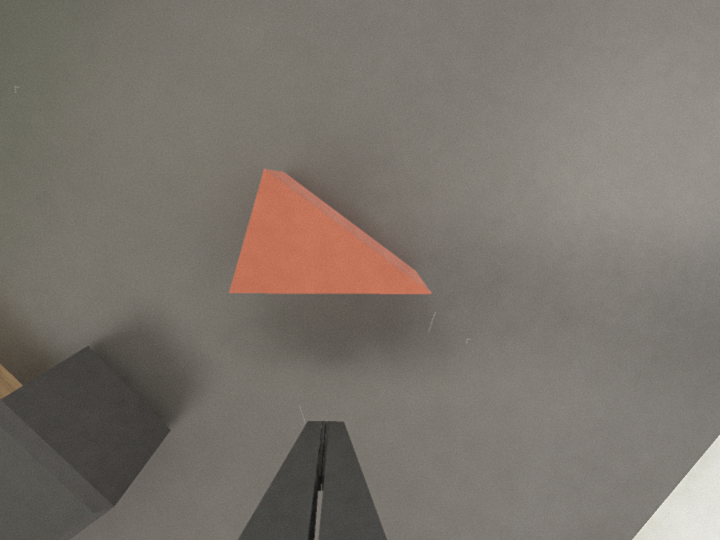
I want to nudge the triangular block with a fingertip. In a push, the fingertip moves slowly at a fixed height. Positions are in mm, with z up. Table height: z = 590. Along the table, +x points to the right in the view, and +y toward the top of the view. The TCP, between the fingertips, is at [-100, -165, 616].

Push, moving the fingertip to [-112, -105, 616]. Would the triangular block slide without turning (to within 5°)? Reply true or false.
false

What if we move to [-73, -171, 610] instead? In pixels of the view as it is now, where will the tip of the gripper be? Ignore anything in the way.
[404, 433]

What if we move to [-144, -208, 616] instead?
[205, 536]

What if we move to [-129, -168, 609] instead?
[247, 427]

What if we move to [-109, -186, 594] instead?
[309, 442]

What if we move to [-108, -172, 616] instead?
[302, 446]

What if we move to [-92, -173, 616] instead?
[350, 448]
